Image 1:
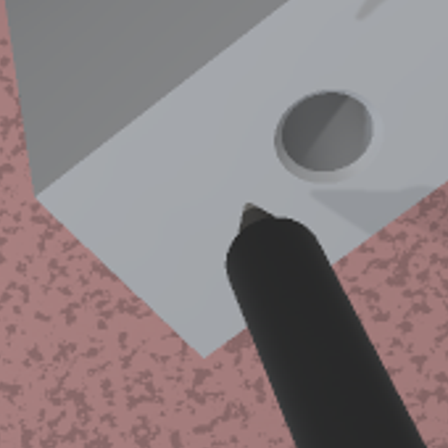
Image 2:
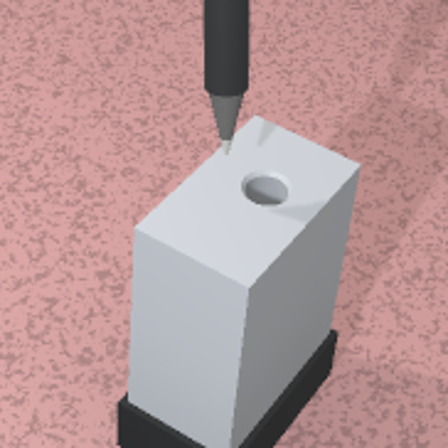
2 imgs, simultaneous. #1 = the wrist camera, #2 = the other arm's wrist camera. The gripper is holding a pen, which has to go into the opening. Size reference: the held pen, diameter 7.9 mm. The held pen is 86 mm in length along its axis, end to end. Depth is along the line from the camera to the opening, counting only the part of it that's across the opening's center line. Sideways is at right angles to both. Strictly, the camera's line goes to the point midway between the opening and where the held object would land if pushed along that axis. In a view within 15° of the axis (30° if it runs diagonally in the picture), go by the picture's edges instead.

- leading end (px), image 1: [248, 207]
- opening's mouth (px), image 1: [329, 136]
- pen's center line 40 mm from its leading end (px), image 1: [338, 401]
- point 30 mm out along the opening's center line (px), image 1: [402, 331]
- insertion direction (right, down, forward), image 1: [-0.02, -0.44, 0.90]
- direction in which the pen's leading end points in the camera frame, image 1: [0.00, -0.23, 0.97]
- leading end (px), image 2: [226, 153]
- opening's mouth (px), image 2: [267, 187]
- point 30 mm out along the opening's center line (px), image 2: [283, 59]
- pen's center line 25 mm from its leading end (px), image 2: [226, 25]
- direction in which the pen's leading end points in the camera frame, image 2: [-0.02, 0.89, 0.46]
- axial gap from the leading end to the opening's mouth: 10.4 mm
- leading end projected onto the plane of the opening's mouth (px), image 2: [222, 196]
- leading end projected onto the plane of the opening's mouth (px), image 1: [230, 145]
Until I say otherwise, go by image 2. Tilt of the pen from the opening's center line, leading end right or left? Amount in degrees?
right, 5°
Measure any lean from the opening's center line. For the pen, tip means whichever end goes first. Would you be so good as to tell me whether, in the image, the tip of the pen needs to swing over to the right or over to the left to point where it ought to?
It needs to swing 5° over to the left.
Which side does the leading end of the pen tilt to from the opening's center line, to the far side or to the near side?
near side
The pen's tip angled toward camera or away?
toward
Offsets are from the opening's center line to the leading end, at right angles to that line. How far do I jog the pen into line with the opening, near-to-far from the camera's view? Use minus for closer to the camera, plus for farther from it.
+3.6 mm
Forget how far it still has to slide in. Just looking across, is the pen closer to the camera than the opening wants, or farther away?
closer
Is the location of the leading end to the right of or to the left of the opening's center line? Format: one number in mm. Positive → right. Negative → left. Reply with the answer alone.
-8.1
